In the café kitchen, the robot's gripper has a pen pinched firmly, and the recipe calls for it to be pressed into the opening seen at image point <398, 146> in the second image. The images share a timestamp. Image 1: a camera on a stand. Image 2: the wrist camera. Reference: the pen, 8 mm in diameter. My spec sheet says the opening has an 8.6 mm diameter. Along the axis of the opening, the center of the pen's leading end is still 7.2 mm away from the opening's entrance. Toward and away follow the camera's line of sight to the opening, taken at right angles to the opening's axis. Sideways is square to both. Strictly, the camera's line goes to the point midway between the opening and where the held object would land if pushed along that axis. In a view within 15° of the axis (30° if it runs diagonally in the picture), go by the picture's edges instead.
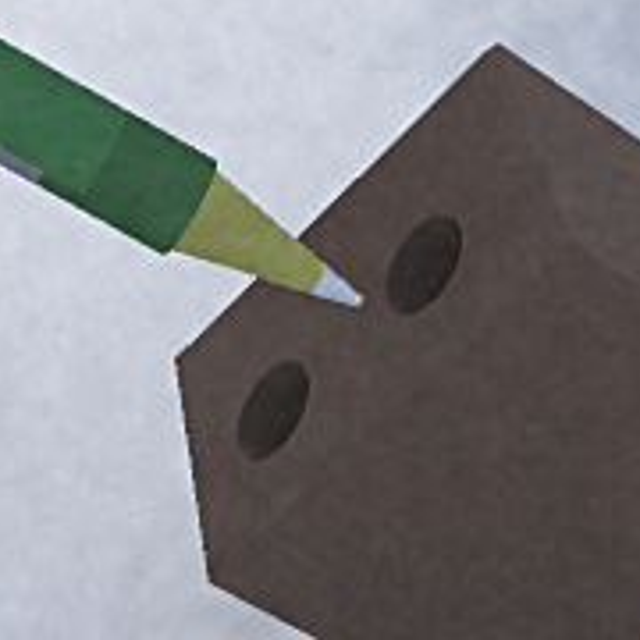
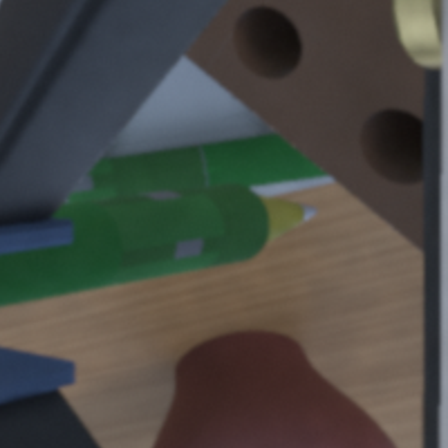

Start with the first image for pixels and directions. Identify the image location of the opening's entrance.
(423,264)

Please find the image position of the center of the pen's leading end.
(359,302)

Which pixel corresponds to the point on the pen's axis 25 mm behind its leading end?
(67,139)

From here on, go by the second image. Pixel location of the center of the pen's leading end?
(313,210)

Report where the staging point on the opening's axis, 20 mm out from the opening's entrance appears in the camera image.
(290,222)

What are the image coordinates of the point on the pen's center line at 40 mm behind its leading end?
(66,248)

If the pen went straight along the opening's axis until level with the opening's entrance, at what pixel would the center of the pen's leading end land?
(349,185)

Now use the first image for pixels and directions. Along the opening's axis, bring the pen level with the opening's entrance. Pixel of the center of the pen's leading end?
(428,344)

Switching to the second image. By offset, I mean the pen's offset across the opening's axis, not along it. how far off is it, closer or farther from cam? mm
farther, 8 mm

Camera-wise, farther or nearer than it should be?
Farther

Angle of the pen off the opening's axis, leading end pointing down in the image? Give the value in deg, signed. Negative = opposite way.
13.8

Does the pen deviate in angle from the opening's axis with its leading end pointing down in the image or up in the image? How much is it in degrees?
Down, 13.8°

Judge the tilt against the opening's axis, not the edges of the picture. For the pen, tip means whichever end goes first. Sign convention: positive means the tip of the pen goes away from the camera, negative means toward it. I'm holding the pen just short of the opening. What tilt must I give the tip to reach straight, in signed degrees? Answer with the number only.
-13.2
